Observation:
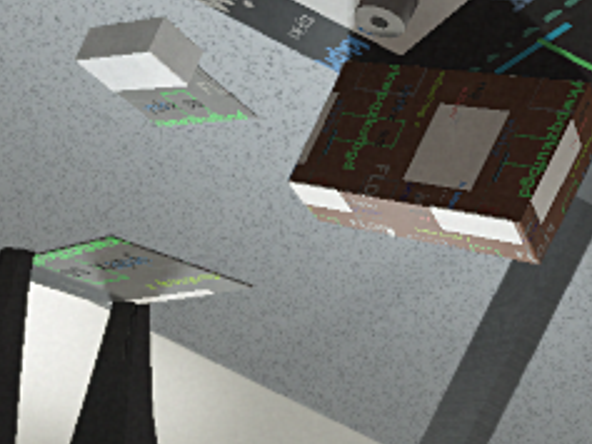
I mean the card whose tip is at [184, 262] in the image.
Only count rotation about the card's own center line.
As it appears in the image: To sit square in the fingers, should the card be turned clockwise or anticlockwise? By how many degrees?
anticlockwise, 6 degrees
